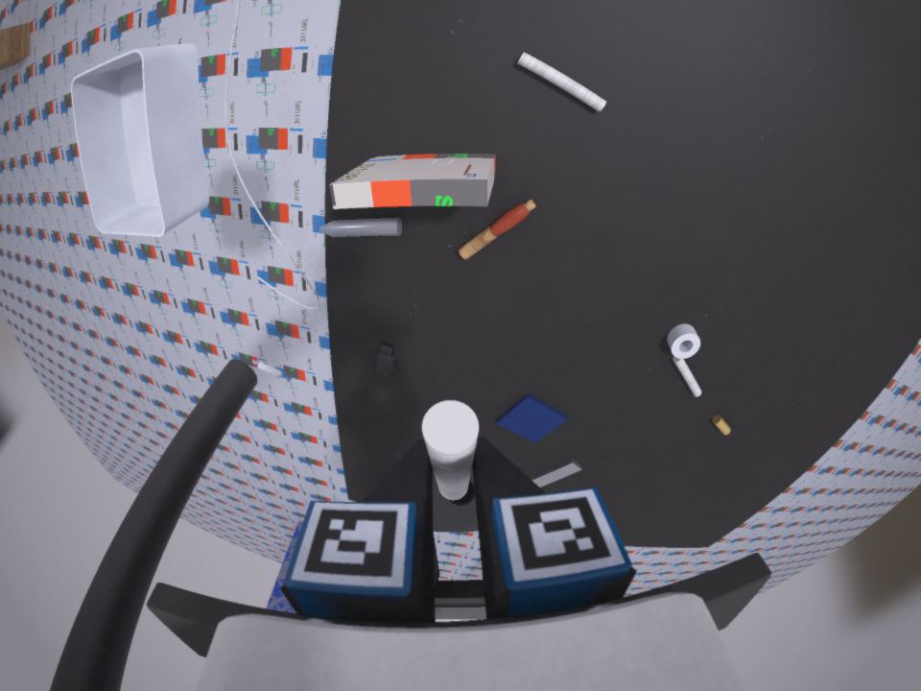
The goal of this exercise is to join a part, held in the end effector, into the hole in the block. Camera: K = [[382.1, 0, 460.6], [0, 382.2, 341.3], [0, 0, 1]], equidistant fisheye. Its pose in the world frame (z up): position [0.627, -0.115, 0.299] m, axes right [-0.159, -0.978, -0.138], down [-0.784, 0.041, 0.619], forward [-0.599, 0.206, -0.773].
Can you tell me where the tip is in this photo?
[453, 486]
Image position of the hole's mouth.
[460, 490]
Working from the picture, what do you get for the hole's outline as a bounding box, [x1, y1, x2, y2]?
[447, 477, 474, 503]
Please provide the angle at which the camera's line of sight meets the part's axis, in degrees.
9.1°
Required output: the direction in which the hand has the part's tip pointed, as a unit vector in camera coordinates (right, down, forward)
[-0.01, 0.51, 0.86]
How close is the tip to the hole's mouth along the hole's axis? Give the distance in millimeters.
Hard to tell from nearly end-on: roughly 22 to 39 mm. A side view would help.
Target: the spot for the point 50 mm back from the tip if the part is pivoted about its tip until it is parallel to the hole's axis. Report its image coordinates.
[427, 452]
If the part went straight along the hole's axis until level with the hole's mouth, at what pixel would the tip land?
[461, 496]
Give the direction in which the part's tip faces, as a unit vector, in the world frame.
[-0.91, 0.21, -0.35]
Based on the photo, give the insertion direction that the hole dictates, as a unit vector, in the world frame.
[-0.93, 0.10, -0.37]
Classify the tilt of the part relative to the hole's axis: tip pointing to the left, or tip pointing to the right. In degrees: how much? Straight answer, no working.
left, 6.2°
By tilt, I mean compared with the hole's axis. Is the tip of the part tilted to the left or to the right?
The tip is tilted to the left.
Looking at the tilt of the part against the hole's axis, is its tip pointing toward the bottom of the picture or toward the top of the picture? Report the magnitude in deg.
down, 0.3°
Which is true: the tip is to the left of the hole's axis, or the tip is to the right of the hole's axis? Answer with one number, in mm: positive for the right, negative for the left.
0.2
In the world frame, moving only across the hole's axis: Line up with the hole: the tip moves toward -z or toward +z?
-z
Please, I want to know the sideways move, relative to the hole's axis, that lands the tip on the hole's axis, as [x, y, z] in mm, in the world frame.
[1.0, 0.4, -2.4]
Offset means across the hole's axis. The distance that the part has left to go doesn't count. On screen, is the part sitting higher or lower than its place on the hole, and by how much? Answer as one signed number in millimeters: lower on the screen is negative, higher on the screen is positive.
-2.6 mm
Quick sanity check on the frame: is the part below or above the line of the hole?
Below
